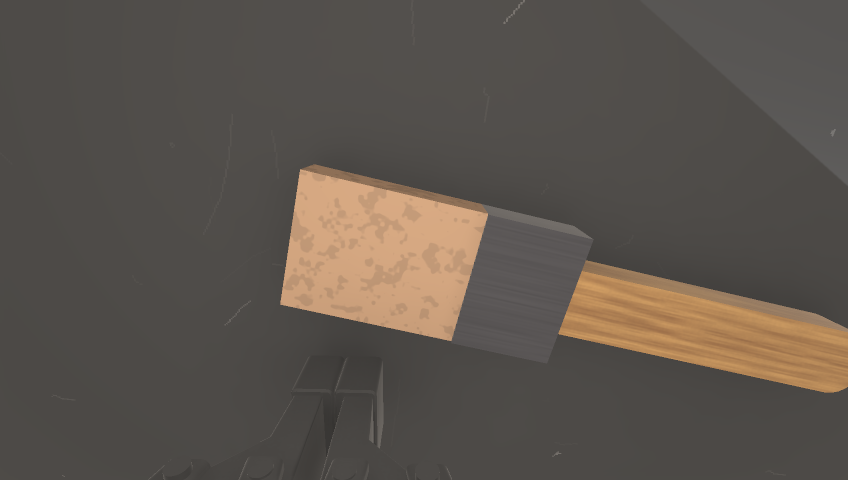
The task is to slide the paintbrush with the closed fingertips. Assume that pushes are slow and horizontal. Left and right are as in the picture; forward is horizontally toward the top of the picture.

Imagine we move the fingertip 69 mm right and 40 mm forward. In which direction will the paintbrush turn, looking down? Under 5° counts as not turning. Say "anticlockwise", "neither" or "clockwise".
clockwise
